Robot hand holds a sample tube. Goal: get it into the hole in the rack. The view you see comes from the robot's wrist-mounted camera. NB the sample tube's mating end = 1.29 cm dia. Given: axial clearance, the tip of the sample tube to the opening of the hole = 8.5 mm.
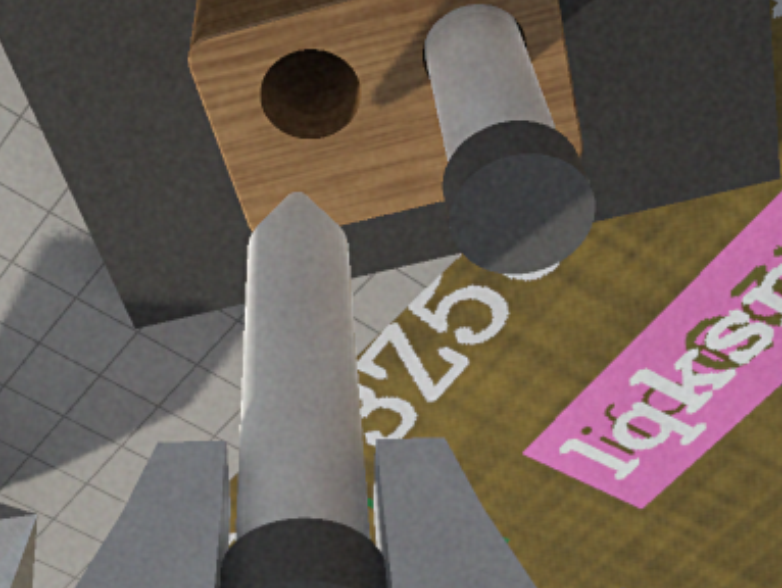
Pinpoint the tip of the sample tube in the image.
(297, 201)
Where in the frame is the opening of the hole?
(310, 95)
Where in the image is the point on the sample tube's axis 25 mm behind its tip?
(299, 315)
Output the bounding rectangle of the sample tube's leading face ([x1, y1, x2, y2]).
[285, 191, 309, 211]
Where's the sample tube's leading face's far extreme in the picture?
(297, 211)
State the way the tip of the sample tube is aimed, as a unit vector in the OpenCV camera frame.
[0.00, -0.58, 0.82]
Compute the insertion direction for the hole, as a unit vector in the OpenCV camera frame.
[0.00, -0.58, 0.82]
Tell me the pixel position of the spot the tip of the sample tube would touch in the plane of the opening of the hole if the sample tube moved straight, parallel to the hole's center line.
(296, 169)
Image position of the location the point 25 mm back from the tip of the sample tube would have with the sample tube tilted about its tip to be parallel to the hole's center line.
(298, 315)
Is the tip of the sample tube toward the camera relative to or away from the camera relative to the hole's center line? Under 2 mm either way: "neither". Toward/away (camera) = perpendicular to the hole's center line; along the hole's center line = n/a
away
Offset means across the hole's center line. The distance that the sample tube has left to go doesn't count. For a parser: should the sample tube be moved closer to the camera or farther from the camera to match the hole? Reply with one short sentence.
It should be moved closer to the camera.
